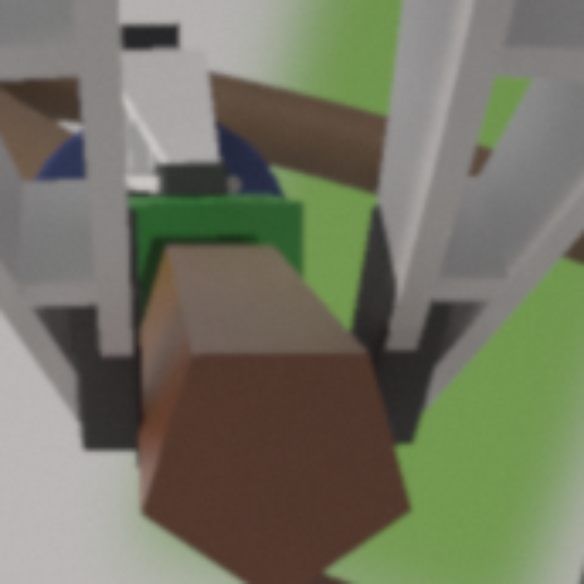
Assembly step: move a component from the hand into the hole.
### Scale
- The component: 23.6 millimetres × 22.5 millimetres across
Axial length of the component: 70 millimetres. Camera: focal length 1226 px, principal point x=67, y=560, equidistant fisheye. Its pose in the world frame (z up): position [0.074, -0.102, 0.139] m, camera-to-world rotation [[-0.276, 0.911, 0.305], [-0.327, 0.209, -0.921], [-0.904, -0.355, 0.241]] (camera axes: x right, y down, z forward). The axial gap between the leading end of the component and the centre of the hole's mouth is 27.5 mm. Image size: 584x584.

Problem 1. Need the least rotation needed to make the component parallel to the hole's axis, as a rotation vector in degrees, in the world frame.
[-1, 1, 4]
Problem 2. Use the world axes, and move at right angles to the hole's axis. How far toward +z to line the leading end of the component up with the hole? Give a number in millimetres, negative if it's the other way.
-1.3
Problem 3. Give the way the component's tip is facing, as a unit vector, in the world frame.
[-0.07, -0.95, 0.31]
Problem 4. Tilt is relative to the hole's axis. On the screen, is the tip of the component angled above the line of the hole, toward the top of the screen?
Yes
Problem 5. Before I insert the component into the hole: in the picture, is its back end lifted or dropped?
Dropped
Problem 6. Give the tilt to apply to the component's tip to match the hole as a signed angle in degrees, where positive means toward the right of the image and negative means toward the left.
-2°
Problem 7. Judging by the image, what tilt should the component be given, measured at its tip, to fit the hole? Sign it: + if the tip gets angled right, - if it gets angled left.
-2°
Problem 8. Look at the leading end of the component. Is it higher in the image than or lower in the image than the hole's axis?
higher
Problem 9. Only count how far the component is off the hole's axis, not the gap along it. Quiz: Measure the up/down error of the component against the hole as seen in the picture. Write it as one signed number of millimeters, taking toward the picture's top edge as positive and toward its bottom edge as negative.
+1.7 mm
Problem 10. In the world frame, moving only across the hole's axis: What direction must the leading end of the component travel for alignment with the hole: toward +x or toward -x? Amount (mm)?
+x, 1.3 mm
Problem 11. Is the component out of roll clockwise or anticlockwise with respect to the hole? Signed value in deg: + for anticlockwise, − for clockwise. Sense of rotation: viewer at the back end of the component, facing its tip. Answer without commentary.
-1
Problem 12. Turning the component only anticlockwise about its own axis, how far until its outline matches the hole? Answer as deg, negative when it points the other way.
1
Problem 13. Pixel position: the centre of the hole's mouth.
x=206, y=306
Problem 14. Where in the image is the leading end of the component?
x=220, y=317
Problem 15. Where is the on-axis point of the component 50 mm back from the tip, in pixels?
x=255, y=408
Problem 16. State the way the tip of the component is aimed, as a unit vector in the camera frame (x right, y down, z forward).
[0.05, -0.37, 0.93]
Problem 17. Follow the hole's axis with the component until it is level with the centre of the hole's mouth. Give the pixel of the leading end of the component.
x=200, y=296
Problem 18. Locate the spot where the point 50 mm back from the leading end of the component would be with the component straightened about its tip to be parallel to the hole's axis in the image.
x=278, y=379
